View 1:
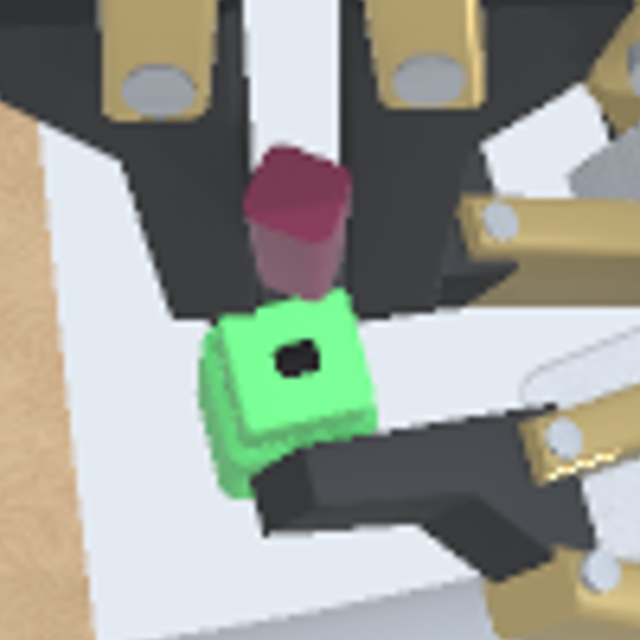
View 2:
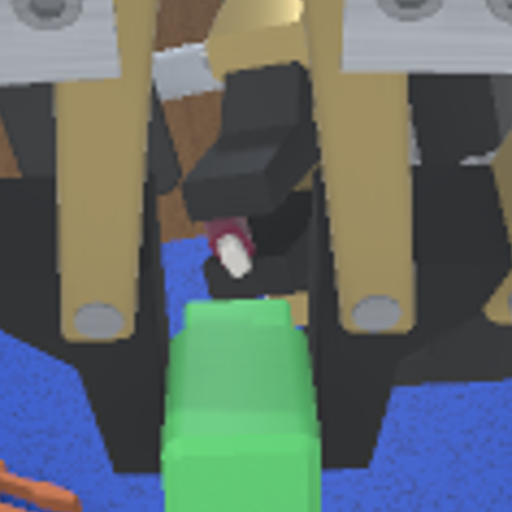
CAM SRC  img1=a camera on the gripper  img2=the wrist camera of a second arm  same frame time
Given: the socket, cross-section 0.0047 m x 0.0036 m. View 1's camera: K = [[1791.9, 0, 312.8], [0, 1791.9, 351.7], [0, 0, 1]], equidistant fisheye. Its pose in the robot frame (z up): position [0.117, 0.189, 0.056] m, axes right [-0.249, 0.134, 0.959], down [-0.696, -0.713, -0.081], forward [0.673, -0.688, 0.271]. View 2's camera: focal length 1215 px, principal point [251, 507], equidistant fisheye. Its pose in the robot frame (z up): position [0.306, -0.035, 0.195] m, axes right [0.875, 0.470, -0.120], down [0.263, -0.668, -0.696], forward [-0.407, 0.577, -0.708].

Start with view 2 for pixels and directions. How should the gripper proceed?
Swing the gripped component's back end 5 degrees right and 6 degrees toward the camera, pivoting on its tip. Twist it 36 degrees counterclockwise, as seen from its back end. Shift the gripped component 2.0 mm toward the camera. Then guide it straight in.

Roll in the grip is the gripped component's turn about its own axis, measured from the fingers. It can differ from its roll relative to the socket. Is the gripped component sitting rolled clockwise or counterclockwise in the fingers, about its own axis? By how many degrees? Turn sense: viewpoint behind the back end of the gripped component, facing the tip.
Hard to tell from this view: probably between 43 degrees clockwise and 9 degrees clockwise. I'd look again from closer, or from another side.
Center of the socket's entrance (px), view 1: [297, 359]
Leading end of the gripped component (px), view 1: [301, 281]
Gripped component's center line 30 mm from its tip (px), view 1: [298, 202]
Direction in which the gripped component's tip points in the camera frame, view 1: [0.00, 0.14, 0.99]
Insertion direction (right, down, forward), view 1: [-0.09, 0.24, 0.97]
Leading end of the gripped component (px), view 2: [236, 263]
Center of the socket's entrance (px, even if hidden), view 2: [239, 348]
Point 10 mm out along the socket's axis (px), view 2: [238, 312]
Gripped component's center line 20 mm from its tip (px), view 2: [225, 225]
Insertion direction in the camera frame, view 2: [0.02, 0.59, -0.81]
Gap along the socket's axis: 29.9 mm
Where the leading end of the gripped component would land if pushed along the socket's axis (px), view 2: [238, 363]
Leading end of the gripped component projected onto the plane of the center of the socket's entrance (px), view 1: [278, 364]

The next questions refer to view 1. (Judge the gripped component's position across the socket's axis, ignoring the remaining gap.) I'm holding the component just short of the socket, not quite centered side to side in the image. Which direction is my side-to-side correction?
Rightward.

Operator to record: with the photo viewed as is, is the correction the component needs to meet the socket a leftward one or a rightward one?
Rightward
